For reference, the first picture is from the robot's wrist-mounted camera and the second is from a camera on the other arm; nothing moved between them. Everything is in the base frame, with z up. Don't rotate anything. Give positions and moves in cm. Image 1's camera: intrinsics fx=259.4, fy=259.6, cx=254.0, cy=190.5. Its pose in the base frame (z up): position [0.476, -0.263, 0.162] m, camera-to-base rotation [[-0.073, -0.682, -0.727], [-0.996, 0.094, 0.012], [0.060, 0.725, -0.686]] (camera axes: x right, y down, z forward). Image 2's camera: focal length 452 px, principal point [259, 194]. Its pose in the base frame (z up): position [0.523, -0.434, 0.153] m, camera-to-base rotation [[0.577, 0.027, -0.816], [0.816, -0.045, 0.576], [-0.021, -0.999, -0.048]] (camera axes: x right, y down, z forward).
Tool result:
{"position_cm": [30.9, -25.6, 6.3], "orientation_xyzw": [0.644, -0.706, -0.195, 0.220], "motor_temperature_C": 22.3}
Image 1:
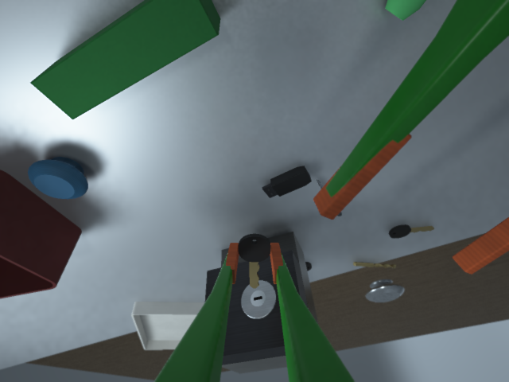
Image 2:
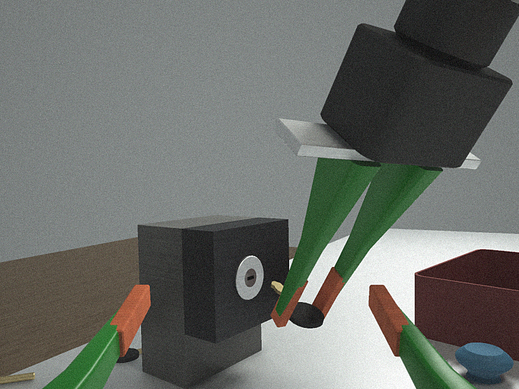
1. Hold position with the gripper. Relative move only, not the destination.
[0.0, 0.0, 0.0]

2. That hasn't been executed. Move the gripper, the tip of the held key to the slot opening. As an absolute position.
[28.4, -25.7, 6.2]
